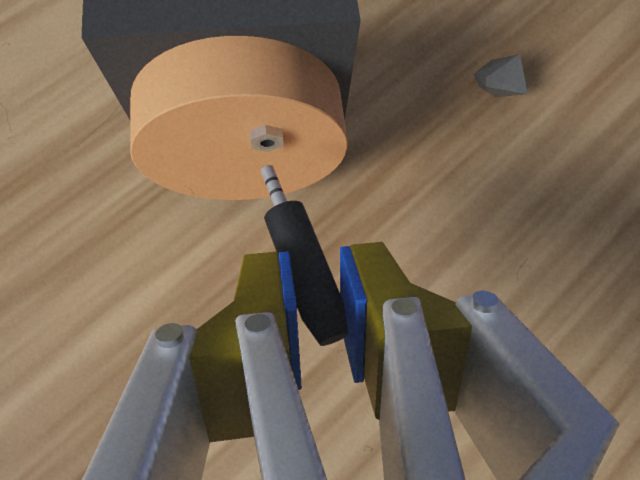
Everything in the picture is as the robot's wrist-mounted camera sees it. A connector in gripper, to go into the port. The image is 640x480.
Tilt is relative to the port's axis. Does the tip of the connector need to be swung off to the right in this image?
Yes.
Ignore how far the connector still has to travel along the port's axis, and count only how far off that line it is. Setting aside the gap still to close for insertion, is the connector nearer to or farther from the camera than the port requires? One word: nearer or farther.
nearer
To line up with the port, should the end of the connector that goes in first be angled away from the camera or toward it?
toward
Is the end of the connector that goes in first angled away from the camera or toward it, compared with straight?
away
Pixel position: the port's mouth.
[267, 143]
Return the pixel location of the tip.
[266, 167]
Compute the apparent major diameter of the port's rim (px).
15
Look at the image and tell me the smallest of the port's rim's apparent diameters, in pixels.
7
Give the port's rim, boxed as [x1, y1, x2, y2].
[259, 139, 274, 146]
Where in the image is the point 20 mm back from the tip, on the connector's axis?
[292, 233]
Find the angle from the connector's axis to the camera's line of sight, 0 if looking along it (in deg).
57
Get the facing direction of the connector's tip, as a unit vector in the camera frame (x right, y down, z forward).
[-0.35, -0.85, 0.39]
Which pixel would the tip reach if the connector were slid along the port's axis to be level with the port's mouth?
[263, 136]
